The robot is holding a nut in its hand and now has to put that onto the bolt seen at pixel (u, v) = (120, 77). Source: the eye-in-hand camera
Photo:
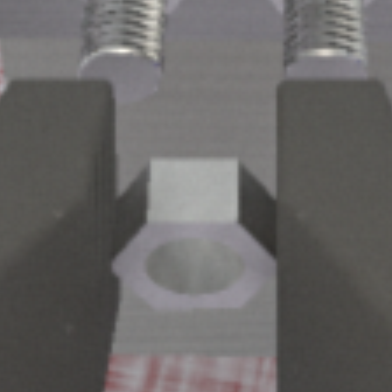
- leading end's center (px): x=196, y=201
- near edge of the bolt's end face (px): x=121, y=50
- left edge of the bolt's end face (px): x=78, y=75
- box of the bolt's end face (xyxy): [78, 50, 161, 104]
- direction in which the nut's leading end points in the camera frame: [0.00, -0.70, 0.71]
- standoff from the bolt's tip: 11.2 mm
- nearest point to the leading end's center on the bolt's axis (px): x=111, y=177
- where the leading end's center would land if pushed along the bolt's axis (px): x=200, y=103

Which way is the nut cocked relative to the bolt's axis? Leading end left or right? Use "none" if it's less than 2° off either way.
none

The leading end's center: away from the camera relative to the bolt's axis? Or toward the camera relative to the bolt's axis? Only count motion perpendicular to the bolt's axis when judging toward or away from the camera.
away

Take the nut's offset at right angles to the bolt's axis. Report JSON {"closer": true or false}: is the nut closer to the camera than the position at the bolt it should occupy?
{"closer": false}

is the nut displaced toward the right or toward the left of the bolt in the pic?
toward the right

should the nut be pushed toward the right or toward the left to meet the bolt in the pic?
toward the left
